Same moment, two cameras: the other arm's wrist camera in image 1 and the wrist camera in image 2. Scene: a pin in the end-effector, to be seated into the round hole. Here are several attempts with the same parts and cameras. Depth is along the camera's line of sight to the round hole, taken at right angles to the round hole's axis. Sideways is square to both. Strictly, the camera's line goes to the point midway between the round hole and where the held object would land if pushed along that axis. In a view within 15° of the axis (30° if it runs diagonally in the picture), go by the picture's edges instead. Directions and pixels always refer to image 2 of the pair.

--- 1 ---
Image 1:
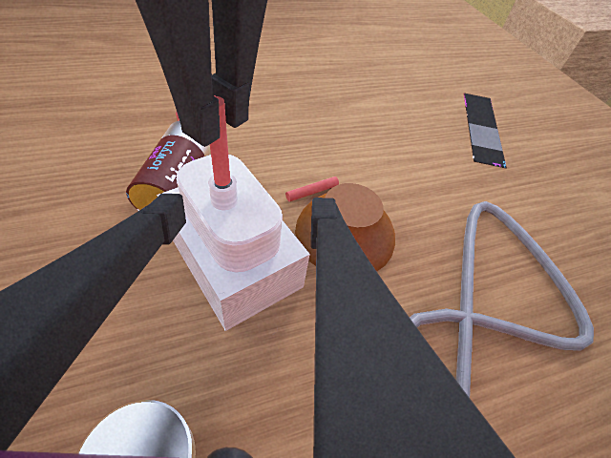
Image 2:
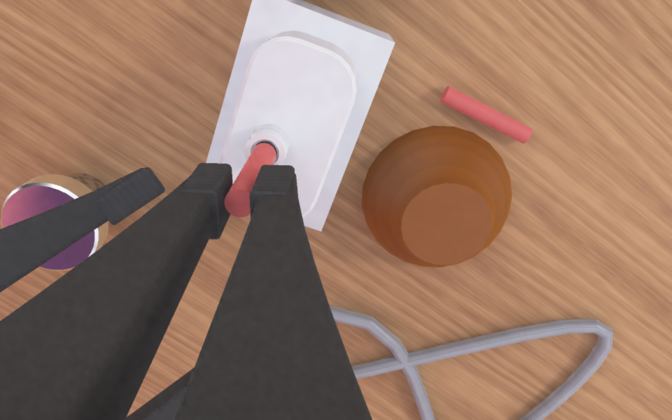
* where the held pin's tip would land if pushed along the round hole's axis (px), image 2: [264, 153]
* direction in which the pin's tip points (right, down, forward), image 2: [0.03, -0.38, 0.92]

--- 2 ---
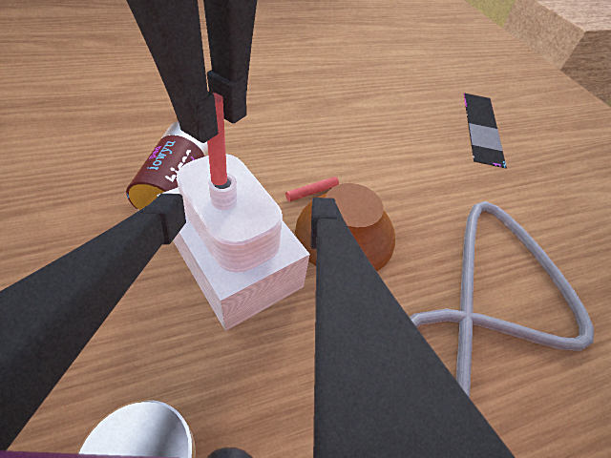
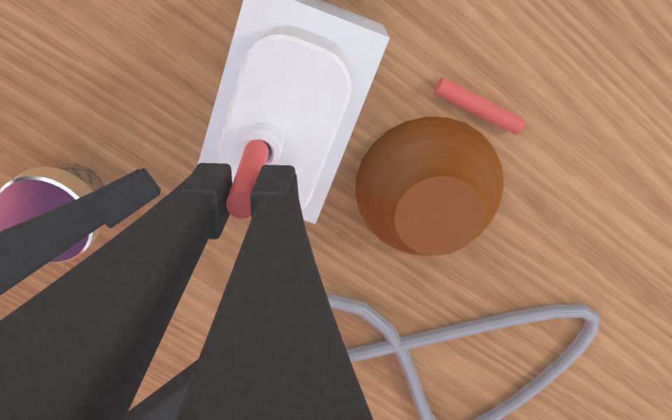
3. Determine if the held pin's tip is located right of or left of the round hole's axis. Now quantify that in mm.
left, 1.2 mm
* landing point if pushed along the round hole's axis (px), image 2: [257, 149]
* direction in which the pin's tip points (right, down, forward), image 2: [-0.04, -0.42, 0.91]
